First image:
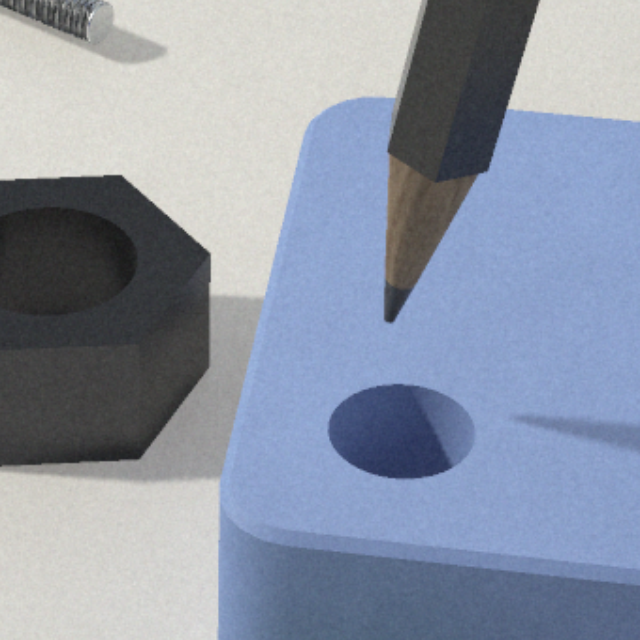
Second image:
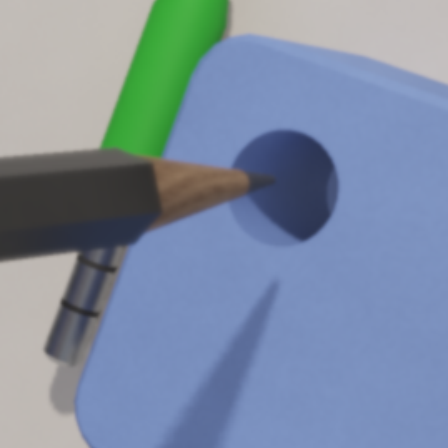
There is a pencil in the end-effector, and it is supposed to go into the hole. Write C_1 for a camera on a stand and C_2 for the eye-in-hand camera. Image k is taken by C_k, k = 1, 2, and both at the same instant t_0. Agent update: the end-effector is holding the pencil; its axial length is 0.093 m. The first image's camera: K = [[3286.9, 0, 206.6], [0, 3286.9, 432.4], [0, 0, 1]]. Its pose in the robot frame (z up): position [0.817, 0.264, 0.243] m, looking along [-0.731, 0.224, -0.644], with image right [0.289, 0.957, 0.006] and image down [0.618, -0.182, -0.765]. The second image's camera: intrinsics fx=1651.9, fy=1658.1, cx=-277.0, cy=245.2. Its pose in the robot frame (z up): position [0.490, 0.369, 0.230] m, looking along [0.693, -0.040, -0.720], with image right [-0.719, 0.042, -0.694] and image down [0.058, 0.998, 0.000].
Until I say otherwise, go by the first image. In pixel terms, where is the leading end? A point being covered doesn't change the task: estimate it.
(389, 319)

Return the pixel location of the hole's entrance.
(401, 430)

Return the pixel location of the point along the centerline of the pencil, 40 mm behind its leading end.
(472, 26)

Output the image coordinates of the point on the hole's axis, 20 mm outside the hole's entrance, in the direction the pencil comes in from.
(410, 271)

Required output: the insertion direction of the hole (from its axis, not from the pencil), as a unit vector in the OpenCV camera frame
[-0.01, 0.76, 0.64]

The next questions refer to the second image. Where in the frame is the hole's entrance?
(281, 188)

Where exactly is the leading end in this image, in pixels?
(272, 179)

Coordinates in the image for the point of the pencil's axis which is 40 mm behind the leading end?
(29, 206)

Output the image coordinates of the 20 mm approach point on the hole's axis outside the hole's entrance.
(204, 183)

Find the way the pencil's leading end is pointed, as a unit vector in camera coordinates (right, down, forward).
[0.83, -0.09, 0.56]

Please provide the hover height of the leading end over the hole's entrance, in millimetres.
11.2 mm

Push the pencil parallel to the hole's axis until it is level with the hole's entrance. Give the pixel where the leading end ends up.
(313, 182)

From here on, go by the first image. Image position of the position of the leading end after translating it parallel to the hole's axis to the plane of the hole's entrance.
(384, 406)

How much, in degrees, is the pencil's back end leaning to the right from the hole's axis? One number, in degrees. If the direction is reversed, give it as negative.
9

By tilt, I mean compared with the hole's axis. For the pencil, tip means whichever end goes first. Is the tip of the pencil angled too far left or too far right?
Too far left

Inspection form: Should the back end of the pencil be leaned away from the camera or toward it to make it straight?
The back end should be leaned 10° away from the camera.

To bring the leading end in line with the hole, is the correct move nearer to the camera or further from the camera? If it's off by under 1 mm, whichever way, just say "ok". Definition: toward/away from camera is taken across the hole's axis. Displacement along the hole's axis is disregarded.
nearer

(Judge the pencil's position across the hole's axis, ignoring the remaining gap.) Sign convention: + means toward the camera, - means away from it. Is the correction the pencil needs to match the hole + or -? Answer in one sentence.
The correction is +.

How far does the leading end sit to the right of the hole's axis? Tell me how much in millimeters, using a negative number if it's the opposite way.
-1.8

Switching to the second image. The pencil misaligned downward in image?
No

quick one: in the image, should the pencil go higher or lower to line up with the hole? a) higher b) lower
b

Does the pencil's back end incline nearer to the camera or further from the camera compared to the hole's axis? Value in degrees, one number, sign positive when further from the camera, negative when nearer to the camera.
12

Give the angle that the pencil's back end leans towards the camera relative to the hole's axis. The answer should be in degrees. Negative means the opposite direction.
-12
